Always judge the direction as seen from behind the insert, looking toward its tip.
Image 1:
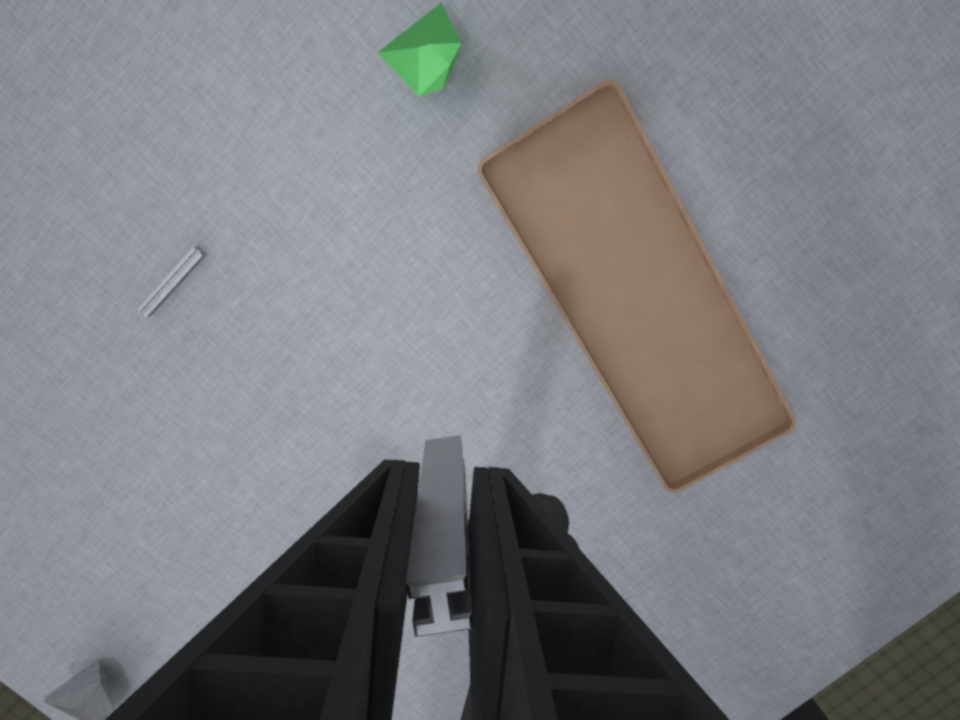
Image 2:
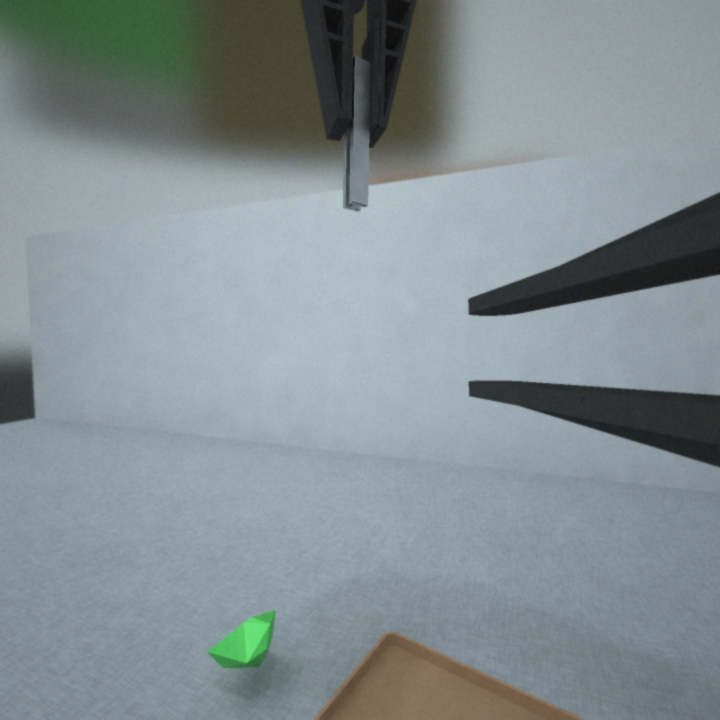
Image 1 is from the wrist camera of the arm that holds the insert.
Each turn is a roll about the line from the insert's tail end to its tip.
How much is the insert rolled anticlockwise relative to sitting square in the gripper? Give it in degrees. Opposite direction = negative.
13
